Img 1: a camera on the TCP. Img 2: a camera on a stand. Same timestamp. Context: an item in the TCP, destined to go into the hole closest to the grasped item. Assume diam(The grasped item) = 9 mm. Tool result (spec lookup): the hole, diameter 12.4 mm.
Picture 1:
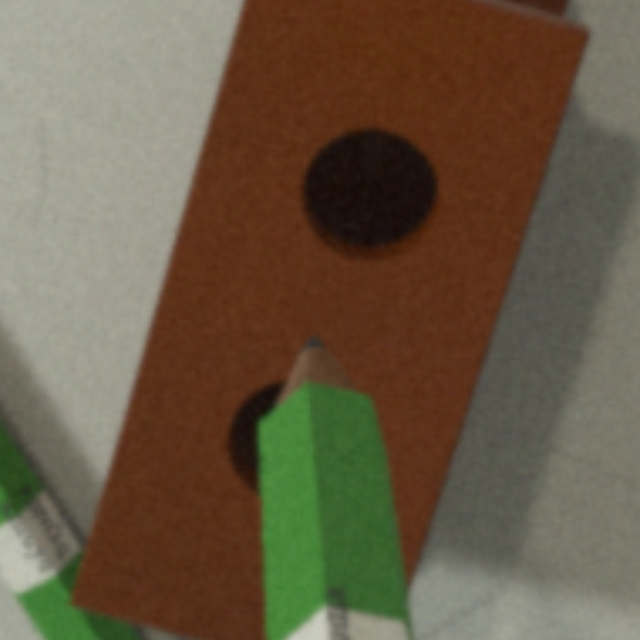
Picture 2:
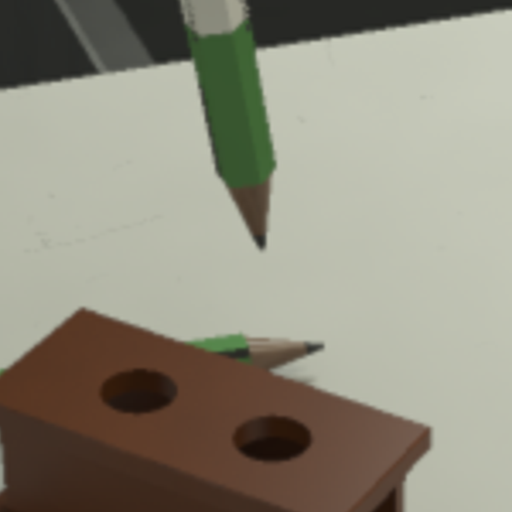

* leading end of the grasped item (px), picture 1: (313,341)
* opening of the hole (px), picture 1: (370,195)
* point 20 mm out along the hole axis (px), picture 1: (365,262)
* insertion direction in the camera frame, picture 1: [0.01, -0.20, 0.98]
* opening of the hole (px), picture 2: (272,438)
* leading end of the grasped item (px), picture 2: (262,249)
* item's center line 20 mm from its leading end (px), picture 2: (240,138)
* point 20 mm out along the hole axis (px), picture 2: (271,332)
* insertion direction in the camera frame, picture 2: [-0.03, 0.80, 0.60]
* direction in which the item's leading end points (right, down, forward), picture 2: [0.11, 0.75, 0.65]
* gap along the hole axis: 32.2 mm
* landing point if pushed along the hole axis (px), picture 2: (263,423)
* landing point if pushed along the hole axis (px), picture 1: (331,219)

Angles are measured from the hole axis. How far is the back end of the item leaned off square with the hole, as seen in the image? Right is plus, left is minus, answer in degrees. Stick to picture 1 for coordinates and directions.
6.1°

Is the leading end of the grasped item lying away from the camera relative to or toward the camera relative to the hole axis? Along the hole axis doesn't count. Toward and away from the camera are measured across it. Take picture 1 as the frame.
away

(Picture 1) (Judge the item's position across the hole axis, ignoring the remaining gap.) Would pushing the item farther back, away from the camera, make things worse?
Yes

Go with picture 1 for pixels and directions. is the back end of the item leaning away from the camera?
yes

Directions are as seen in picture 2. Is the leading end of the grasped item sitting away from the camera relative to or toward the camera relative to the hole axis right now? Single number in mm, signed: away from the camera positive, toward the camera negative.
4.0

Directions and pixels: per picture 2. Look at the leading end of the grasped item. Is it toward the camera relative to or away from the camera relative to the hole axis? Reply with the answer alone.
away

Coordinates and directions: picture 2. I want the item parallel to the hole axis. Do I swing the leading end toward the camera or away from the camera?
toward

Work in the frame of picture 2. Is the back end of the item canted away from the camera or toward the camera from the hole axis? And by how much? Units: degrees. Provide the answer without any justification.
toward, 3.2 degrees
